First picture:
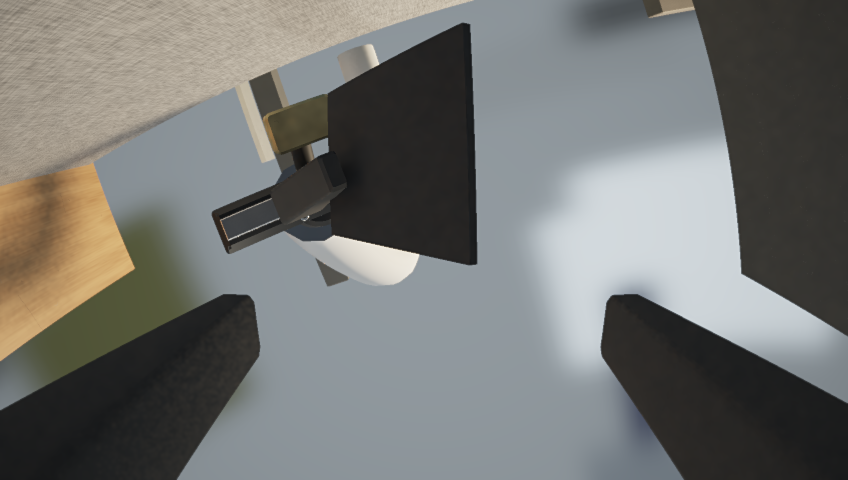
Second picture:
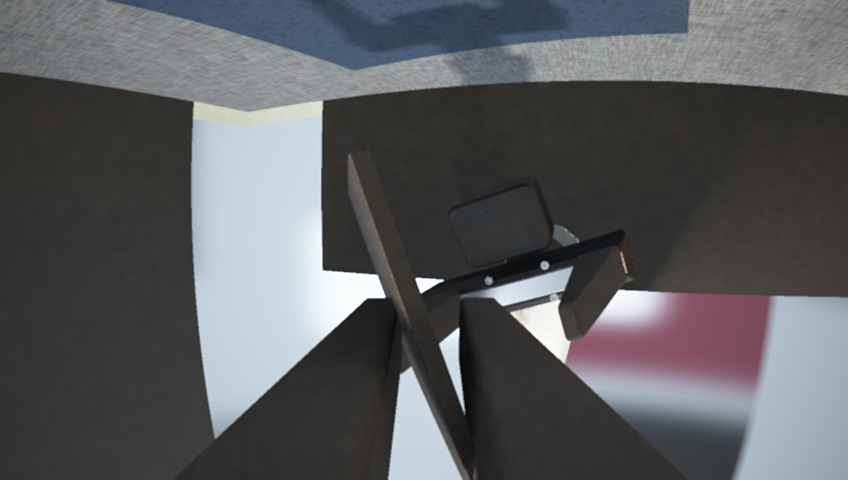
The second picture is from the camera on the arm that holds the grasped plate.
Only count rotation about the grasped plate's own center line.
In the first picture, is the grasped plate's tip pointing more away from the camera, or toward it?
toward
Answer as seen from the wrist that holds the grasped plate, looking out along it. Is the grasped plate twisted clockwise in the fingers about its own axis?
no
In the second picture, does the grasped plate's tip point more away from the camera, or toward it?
away
